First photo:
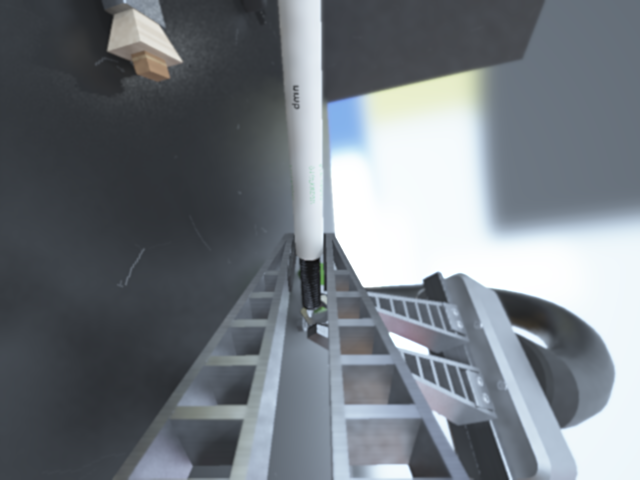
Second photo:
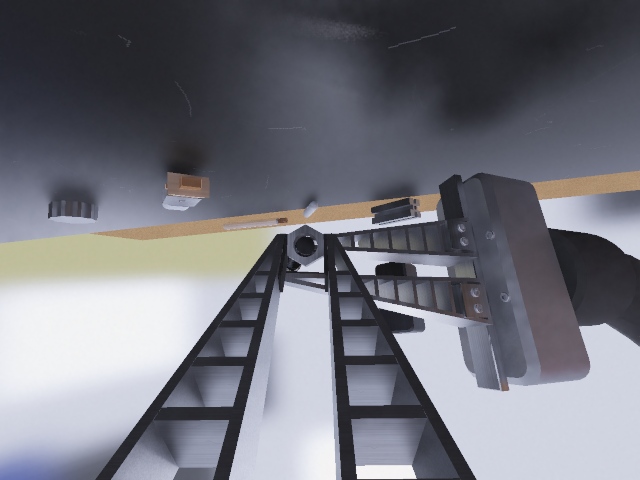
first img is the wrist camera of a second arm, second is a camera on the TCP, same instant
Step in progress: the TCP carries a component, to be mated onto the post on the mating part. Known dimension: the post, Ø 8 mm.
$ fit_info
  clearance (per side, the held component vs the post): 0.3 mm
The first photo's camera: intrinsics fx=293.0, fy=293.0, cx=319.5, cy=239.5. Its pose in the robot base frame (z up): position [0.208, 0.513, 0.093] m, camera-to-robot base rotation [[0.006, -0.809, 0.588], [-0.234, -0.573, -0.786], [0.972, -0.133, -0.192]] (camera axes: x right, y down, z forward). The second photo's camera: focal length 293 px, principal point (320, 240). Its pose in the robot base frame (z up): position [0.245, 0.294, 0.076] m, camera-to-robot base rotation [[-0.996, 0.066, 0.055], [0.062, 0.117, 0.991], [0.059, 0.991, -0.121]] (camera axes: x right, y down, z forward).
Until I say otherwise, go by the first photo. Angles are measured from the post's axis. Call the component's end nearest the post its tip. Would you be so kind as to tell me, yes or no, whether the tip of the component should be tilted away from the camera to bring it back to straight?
Yes

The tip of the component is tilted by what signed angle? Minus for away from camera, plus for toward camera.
+17°

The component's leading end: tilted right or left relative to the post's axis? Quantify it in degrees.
left, 11°

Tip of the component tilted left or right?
Left

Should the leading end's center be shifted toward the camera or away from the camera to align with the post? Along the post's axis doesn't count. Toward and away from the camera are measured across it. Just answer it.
toward

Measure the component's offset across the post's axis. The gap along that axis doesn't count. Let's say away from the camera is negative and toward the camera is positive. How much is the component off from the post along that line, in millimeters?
-0.8 mm

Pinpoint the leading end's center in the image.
(317, 309)

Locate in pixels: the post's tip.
(311, 303)

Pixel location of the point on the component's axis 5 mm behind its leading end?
(319, 314)

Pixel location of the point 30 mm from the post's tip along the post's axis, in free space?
(313, 352)

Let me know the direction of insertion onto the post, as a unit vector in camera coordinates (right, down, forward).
[-0.01, -0.85, -0.53]

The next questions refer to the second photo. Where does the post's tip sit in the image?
(305, 245)

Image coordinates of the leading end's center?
(306, 247)

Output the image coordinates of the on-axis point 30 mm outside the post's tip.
(331, 213)

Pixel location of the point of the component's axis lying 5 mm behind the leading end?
(305, 245)

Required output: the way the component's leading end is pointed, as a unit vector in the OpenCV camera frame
[0.00, 0.17, 0.99]

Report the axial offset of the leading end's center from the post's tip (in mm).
4.0 mm

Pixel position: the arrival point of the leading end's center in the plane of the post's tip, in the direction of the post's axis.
(303, 250)

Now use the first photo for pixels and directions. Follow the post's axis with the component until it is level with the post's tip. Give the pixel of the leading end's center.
(317, 302)
